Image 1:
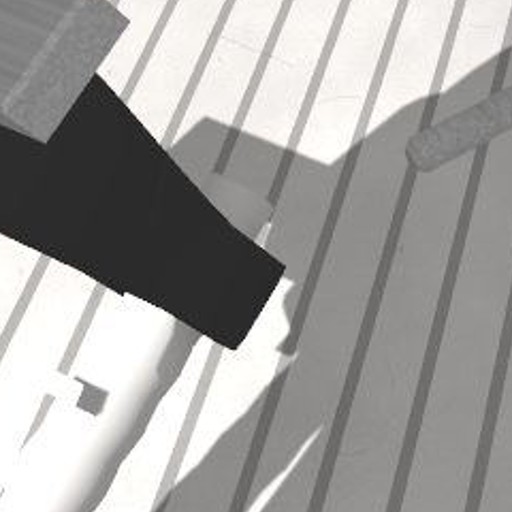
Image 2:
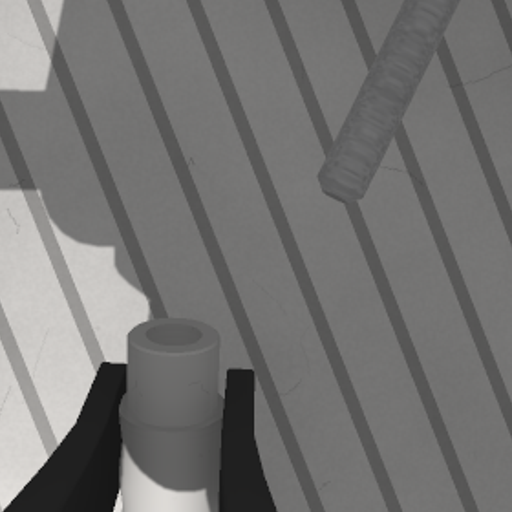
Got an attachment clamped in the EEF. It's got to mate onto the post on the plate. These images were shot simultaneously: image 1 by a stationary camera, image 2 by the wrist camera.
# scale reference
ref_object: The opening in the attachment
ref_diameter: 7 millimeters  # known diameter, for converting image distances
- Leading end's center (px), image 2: (174, 334)
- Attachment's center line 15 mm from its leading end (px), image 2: (171, 440)
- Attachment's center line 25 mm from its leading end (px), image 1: (154, 329)
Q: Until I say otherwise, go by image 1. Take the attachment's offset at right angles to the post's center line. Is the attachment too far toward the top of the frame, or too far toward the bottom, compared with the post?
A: Too far toward the top
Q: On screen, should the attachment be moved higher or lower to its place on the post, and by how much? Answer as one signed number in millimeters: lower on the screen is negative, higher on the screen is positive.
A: -8.0 mm
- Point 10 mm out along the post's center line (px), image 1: (355, 188)
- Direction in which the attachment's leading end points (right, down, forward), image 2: [0.05, -0.94, -0.33]
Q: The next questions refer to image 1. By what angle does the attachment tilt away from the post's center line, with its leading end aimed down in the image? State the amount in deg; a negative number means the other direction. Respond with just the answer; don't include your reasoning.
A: -31
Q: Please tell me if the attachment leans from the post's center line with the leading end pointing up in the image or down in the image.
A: Up
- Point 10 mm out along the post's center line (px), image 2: (300, 267)
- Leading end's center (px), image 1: (242, 190)
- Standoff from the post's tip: 24.5 mm
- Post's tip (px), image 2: (335, 197)
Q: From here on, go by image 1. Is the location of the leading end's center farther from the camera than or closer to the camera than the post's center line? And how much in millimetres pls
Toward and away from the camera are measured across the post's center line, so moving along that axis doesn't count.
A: 6.9 mm farther
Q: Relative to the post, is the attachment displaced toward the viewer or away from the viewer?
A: Away from the viewer
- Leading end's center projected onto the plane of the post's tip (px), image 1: (378, 121)
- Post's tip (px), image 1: (410, 159)
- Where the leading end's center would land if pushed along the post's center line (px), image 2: (261, 159)
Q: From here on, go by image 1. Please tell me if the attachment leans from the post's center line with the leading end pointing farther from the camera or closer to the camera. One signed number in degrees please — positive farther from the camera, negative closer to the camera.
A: 1
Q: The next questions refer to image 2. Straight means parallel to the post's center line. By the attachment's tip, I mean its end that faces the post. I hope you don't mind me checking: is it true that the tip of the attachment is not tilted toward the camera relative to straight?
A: No
